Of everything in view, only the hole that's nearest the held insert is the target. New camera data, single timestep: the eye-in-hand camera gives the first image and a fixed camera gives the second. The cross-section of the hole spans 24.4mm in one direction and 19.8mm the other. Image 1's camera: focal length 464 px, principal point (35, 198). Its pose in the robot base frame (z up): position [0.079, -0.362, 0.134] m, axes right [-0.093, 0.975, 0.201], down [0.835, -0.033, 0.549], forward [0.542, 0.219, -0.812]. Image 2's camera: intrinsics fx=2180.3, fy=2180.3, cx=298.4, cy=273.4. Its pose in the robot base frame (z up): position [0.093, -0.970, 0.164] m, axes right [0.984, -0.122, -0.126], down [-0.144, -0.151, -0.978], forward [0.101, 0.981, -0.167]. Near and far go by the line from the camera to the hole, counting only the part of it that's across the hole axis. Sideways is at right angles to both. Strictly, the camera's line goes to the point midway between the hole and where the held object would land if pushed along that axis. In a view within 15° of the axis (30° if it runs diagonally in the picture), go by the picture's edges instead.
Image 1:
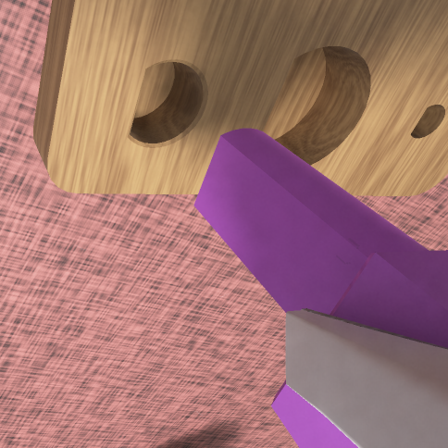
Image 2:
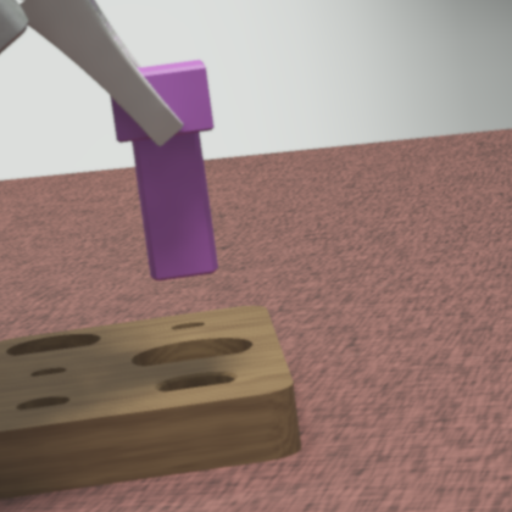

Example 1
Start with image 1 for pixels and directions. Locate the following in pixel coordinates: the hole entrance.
(164, 106)
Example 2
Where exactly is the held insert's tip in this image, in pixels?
(228, 170)
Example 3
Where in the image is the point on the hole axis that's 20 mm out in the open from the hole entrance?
(198, 137)
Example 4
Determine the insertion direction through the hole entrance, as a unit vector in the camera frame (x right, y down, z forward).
[-0.20, -0.55, 0.81]
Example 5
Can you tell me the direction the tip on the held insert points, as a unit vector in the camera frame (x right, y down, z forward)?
[-0.20, -0.55, 0.81]
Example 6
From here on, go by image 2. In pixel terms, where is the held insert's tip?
(184, 274)
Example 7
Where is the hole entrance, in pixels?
(196, 381)
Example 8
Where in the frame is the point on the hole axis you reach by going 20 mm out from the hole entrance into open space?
(187, 319)
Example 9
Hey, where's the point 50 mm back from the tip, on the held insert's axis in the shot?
(162, 116)
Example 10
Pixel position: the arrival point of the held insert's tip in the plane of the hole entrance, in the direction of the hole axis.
(199, 381)
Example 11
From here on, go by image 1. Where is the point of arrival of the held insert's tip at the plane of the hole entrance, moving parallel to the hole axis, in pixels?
(162, 109)
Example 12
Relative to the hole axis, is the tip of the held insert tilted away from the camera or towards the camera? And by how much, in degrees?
0 degrees
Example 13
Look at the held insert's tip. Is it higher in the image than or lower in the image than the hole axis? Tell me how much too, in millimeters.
Lower, 0.9 mm
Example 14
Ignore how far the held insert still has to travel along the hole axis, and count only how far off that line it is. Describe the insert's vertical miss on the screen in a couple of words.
Too far down
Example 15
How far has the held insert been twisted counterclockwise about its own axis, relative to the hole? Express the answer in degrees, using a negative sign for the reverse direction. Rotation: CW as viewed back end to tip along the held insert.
0
